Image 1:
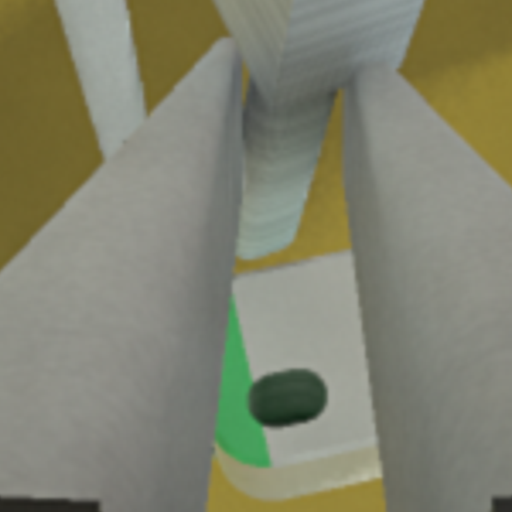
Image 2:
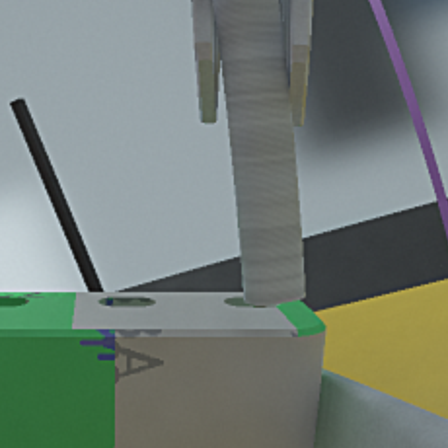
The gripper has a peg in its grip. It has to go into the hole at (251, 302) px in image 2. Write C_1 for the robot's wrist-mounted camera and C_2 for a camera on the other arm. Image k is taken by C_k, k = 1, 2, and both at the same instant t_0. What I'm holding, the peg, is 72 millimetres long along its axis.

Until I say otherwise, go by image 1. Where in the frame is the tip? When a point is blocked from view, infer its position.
[259, 231]

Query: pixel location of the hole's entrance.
[287, 398]

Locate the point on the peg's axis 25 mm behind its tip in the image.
[278, 148]

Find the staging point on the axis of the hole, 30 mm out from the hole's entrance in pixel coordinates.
[284, 331]

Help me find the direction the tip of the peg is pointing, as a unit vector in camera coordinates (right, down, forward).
[-0.10, 0.58, 0.81]

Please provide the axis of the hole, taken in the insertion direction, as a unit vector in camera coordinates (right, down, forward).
[0.02, 0.56, 0.83]

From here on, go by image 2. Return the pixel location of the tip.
[275, 298]

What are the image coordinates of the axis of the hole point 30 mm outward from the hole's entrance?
[258, 144]

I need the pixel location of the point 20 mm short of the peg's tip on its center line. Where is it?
[265, 172]

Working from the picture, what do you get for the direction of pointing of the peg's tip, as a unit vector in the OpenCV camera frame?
[0.12, 0.95, 0.28]

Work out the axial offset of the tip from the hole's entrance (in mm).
6.3

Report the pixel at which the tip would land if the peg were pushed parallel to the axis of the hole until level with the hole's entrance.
[272, 335]

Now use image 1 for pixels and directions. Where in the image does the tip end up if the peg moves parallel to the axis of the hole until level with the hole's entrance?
[261, 247]

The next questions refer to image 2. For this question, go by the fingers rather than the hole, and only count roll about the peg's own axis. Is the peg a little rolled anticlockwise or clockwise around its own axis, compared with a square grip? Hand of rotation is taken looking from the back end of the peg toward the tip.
Anticlockwise

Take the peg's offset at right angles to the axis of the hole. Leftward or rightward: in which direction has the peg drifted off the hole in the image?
Rightward

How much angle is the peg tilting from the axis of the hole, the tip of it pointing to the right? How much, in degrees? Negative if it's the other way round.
+7

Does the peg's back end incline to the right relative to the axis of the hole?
No

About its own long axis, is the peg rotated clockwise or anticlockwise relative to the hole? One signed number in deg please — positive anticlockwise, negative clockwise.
+12

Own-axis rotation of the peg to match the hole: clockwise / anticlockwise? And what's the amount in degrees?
12° clockwise

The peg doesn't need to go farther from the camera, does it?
Yes, it does.

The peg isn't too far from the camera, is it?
No, it isn't.

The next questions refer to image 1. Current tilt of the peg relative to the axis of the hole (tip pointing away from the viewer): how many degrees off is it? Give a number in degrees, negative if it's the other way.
-1

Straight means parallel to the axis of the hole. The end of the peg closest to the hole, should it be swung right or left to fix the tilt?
It should be swung right.

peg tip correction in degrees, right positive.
7
